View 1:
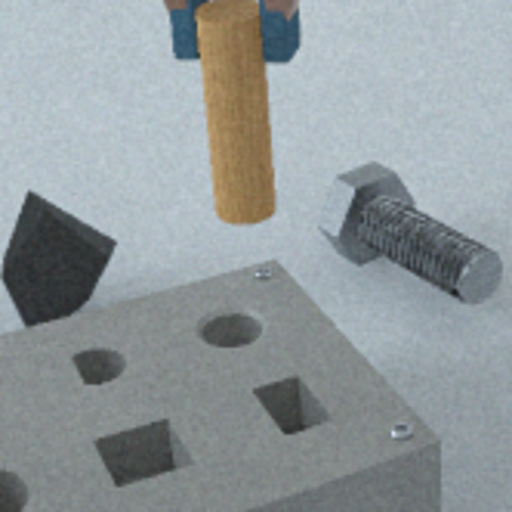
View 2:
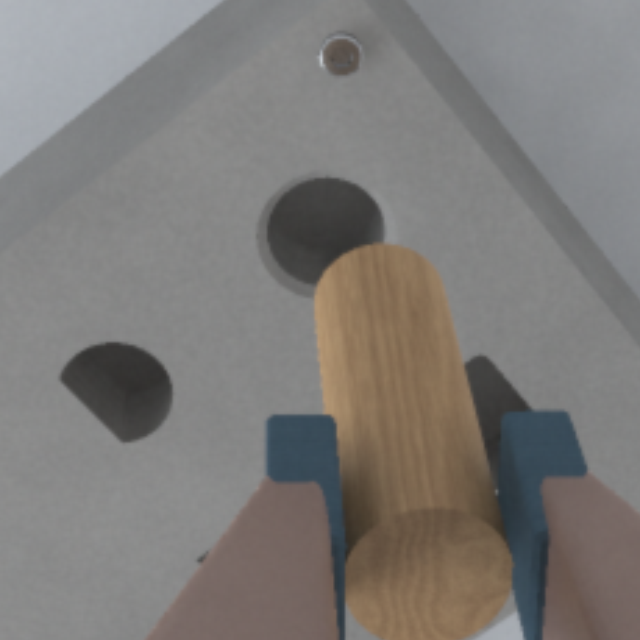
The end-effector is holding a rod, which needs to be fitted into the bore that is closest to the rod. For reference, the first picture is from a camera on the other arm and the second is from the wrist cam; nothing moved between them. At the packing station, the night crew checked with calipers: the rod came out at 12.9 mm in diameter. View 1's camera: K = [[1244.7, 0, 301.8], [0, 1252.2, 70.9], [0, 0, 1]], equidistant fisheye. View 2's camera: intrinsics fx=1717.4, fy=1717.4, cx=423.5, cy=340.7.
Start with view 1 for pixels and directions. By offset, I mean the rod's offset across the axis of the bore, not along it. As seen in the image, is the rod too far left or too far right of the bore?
Too far right
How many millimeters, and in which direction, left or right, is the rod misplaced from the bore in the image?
5.4 mm, right
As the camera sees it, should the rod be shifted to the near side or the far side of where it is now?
the near side
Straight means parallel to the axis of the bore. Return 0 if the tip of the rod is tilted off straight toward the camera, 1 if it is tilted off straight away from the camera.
1
